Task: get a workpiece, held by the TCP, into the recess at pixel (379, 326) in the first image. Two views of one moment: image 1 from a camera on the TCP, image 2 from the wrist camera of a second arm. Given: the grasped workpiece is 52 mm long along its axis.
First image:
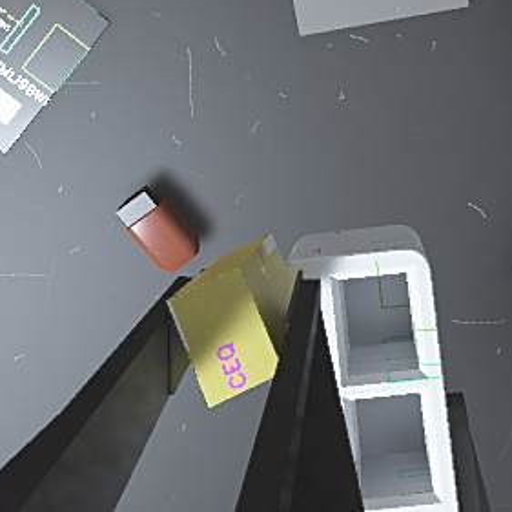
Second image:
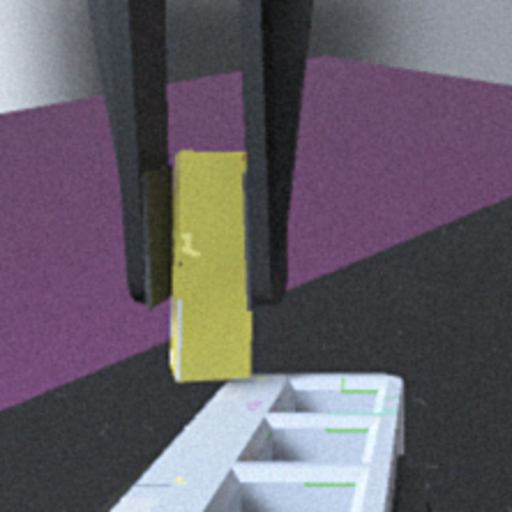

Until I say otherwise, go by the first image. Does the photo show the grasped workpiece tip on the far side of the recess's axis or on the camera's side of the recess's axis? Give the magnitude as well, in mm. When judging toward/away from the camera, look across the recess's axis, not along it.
Camera's side, 4.4 mm
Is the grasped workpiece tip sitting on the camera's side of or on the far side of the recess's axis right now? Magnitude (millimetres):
Camera's side, 4.4 mm
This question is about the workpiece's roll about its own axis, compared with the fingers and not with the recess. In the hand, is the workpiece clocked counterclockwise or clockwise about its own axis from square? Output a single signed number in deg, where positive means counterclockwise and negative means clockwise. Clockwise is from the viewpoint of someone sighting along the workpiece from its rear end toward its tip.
25
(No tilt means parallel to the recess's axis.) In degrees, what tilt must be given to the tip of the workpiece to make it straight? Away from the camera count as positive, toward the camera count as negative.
-3°
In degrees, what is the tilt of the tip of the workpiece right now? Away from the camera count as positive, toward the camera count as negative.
+3°
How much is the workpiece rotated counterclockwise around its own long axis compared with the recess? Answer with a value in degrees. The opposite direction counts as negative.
19
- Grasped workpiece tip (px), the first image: (260, 284)
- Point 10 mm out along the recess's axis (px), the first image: (379, 337)
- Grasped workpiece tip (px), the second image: (209, 371)
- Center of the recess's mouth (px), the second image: (331, 394)
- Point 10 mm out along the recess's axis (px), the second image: (331, 349)
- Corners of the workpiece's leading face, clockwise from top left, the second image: (170, 365), (238, 361), (250, 377), (176, 382)
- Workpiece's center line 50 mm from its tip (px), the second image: (212, 162)
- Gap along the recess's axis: 1.9 mm
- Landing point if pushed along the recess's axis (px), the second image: (209, 379)
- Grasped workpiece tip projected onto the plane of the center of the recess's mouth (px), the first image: (261, 282)
